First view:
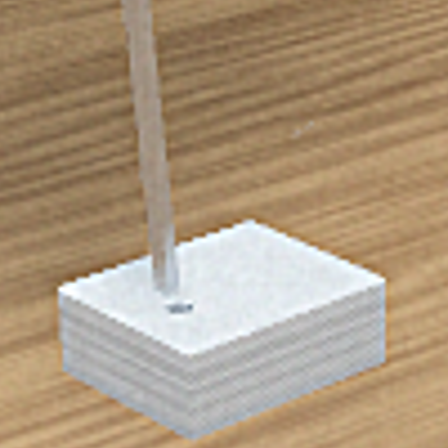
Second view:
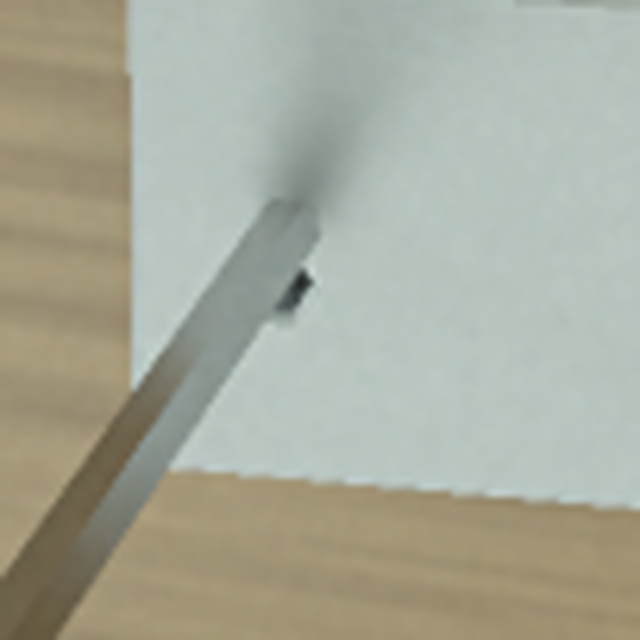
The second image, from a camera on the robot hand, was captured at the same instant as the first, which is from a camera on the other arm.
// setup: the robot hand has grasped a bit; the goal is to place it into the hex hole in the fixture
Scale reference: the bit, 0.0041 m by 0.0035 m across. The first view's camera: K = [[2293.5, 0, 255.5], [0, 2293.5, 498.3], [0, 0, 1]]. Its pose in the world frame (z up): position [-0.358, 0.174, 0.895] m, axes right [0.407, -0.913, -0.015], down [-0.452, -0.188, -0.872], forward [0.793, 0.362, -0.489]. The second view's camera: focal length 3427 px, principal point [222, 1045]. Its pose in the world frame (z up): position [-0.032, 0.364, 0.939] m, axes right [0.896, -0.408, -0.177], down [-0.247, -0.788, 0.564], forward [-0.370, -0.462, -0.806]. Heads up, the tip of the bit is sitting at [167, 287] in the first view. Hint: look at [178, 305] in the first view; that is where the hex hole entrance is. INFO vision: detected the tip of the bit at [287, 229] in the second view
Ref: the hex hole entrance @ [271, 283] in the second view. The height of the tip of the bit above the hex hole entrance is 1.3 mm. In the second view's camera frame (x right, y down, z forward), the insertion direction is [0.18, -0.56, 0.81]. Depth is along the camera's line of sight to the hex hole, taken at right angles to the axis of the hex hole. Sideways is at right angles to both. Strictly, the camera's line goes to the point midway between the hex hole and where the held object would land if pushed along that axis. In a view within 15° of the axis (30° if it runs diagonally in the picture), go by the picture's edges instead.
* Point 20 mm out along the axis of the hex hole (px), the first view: [173, 174]
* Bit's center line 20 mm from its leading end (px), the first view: [153, 160]
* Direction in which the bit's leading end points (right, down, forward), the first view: [0.08, 0.83, 0.55]
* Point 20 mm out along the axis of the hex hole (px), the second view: [207, 430]
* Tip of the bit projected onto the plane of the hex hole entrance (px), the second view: [291, 221]
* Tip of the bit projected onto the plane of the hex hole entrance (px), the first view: [167, 295]
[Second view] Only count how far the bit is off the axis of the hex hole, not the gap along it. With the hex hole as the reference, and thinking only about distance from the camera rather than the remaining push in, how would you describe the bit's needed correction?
Further from the camera
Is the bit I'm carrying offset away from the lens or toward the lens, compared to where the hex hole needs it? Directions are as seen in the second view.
It's offset toward the lens.
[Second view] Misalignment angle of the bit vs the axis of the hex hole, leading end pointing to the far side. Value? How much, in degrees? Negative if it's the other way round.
-3
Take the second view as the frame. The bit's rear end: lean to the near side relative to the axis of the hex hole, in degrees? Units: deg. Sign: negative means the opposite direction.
-3
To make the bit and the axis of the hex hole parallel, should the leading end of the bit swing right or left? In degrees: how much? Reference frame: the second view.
5° left
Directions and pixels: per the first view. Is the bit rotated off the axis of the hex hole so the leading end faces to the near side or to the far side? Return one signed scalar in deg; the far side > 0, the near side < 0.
4
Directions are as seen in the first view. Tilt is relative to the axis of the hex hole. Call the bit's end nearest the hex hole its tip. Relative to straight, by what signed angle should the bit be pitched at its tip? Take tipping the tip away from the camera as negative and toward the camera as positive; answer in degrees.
+4°
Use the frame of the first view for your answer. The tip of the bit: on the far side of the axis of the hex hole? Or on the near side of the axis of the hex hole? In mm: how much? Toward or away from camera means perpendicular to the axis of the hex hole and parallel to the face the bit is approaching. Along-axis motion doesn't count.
3.6 mm to the far side
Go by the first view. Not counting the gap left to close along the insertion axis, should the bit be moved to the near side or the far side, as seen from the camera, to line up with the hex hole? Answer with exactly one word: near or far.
near
